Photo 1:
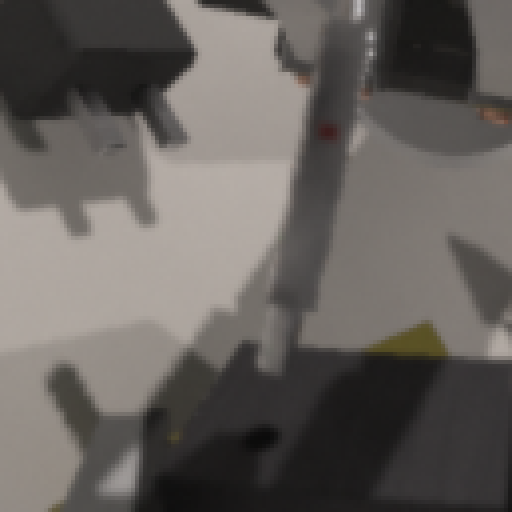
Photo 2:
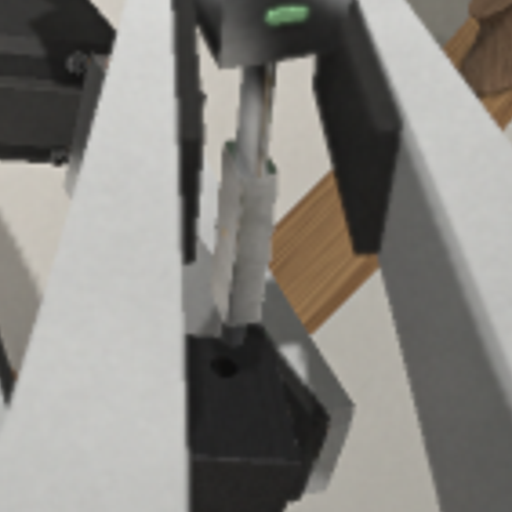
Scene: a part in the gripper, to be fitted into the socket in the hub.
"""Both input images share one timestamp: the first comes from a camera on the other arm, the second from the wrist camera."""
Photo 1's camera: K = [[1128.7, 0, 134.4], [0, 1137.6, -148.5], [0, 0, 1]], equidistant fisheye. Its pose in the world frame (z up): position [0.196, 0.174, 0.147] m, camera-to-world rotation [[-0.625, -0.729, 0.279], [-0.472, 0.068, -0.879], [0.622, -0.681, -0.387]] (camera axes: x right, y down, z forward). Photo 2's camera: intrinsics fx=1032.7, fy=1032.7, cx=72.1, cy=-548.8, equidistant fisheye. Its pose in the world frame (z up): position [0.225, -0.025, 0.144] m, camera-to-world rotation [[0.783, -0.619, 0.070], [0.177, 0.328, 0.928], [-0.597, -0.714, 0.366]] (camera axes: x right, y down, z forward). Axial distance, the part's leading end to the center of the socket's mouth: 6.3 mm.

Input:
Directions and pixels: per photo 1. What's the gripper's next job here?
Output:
Swing the part's back end 12° to the left and 12° nearer to the camera, pivoting on its leading end. Roll it 12° clockwise, as seen from its back end. Move the part 1.0 mm to the left and 1.3 mm nearer to the camera. Then slide it straight in.
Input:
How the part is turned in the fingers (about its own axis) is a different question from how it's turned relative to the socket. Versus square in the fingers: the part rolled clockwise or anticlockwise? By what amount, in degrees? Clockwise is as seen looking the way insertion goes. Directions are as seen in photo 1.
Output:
Hard to tell from this view: probably between 13° clockwise and 21° anticlockwise. I'd look again from closer, or from another side.
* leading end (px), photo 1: [273, 367]
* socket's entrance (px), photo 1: [260, 438]
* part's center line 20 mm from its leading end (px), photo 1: [325, 137]
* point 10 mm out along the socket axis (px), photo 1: [262, 334]
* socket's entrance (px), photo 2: [224, 367]
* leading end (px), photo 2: [231, 334]
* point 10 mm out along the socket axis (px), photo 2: [242, 305]
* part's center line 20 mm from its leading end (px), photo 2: [244, 221]
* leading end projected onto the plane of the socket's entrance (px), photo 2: [219, 373]
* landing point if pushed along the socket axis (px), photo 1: [272, 431]
